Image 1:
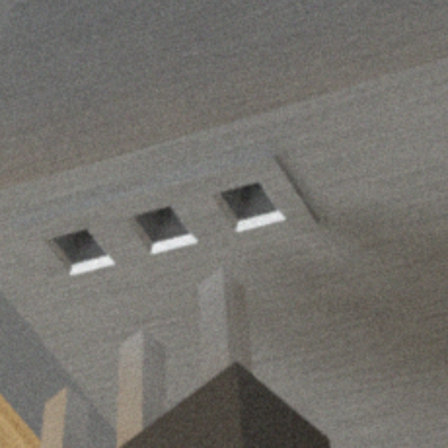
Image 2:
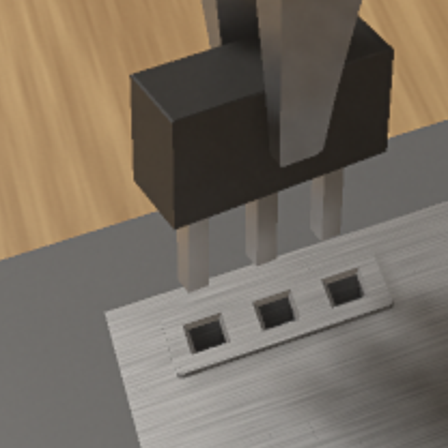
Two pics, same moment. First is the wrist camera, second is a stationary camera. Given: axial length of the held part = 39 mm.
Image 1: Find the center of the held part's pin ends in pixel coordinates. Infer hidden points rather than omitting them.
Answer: [142, 345]
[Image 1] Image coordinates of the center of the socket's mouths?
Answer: [161, 230]
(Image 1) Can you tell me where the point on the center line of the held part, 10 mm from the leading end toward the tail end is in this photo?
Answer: [141, 422]
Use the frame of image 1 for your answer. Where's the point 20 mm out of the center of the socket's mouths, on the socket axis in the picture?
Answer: [135, 382]
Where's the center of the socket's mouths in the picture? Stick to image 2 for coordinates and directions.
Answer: [276, 310]
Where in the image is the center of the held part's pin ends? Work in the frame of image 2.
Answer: [260, 256]
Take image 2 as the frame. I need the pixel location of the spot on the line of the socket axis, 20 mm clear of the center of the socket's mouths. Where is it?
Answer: [256, 233]
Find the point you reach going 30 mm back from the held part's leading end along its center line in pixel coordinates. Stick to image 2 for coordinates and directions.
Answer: [263, 109]
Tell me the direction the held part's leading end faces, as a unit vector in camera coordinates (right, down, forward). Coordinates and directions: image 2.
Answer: [-0.10, 0.79, 0.60]
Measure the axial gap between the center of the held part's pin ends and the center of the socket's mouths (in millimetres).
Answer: 15.1 mm
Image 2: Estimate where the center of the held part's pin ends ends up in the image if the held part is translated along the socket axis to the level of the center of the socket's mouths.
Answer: [276, 313]
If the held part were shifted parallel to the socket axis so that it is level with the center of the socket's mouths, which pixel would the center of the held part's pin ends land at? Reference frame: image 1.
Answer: [161, 234]
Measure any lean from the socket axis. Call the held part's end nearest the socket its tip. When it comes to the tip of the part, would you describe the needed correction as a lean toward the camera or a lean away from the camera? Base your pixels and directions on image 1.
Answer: Toward
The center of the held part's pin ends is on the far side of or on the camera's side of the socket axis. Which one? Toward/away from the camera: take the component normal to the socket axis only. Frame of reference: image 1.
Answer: Far side
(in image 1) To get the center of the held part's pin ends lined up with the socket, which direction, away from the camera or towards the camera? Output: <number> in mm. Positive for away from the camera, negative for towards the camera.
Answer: -0.7
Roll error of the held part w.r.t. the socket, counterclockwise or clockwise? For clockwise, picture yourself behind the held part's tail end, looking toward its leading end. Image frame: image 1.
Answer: Counterclockwise
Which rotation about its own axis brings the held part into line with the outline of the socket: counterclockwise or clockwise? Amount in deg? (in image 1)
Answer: Clockwise, 15.6°
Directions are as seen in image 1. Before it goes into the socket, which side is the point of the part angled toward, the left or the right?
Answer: It's angled toward the left.
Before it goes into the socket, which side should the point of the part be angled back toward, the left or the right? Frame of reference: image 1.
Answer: It should be angled back toward the right.
